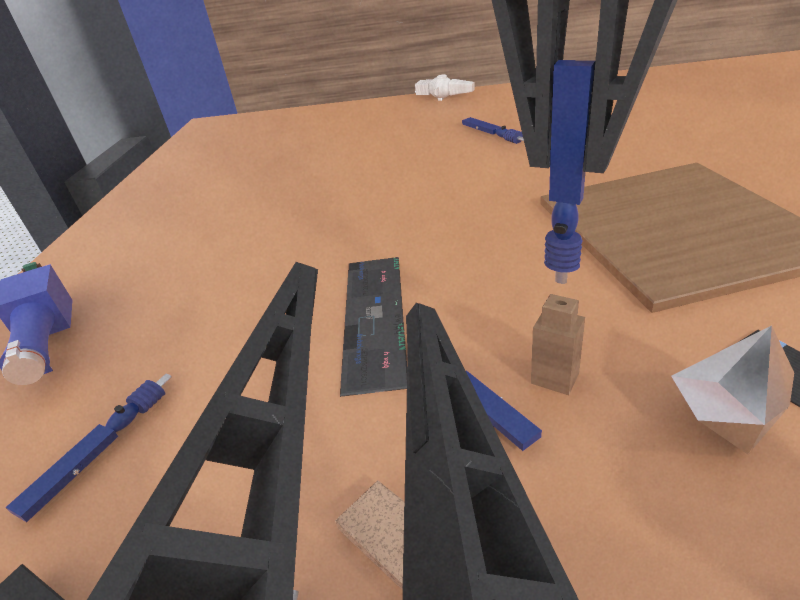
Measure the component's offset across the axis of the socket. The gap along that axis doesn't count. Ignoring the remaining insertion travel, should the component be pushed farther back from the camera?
Yes.
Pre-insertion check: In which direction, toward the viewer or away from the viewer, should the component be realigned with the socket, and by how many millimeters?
Away from the viewer, 1.8 mm
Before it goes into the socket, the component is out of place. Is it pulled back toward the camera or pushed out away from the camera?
Pulled back
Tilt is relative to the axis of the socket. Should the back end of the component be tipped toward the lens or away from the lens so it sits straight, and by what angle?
Away from the lens, 5.3°
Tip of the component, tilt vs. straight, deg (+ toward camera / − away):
-5.3°
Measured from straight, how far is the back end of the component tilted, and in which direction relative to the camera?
5.3°, toward the camera
